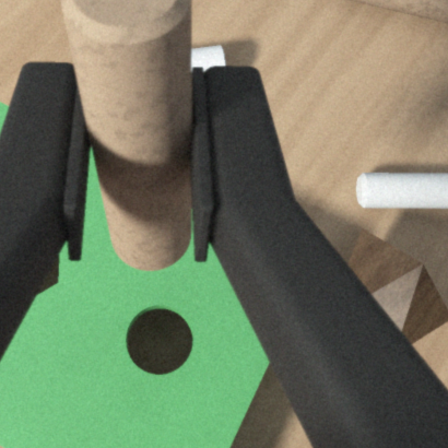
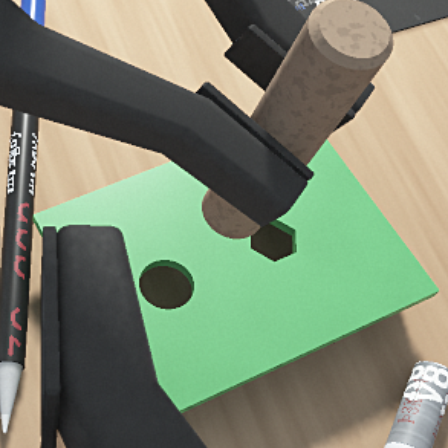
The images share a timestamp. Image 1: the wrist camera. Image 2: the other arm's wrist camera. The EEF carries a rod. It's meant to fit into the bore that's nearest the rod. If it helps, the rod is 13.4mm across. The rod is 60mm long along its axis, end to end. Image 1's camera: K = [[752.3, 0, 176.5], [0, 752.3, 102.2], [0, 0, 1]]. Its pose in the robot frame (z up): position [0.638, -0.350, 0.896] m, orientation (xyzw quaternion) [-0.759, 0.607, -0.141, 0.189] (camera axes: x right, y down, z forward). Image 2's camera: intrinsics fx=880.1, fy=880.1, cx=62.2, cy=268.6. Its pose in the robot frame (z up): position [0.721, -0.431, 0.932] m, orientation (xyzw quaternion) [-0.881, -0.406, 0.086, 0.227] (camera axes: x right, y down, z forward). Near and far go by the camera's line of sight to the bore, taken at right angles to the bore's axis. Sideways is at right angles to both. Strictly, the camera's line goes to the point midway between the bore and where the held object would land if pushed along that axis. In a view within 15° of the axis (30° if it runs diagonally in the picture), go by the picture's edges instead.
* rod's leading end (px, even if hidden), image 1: (151,235)
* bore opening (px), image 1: (159,339)
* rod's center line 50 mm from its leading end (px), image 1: (132,49)
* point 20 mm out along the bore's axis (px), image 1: (155,320)
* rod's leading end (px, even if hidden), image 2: (230,213)
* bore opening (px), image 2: (166,284)
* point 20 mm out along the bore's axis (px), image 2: (178,246)
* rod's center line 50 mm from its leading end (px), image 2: (326,69)
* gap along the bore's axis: 44 mm
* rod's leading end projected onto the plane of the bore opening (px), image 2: (196,303)
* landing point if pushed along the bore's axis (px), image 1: (160,296)
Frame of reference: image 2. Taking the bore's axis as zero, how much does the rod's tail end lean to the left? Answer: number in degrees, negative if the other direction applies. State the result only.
-7
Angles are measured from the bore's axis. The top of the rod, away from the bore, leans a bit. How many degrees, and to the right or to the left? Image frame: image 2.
7° to the right
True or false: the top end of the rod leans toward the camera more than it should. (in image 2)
True
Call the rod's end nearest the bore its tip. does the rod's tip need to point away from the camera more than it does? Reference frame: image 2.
no
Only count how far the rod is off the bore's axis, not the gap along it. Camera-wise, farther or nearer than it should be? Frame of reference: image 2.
Nearer
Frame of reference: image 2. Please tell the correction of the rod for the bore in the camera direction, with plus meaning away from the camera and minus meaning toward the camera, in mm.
+3 mm
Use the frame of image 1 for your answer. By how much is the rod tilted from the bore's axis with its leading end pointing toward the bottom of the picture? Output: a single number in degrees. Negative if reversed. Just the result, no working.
7
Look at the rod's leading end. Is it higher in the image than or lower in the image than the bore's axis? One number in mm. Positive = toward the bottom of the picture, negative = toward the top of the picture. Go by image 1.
-9
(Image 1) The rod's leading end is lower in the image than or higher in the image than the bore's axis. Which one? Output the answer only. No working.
higher
